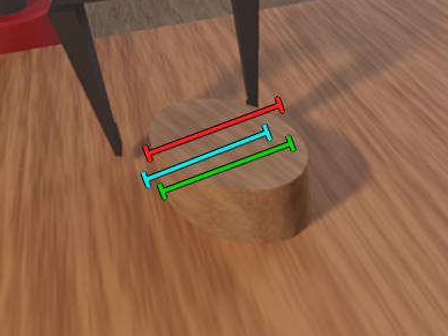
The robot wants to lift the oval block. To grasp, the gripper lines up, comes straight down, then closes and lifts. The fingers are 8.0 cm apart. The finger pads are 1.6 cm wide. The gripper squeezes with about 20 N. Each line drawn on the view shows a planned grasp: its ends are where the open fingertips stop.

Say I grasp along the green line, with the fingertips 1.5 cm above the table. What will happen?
It's held firmly, and lifts cleanly.
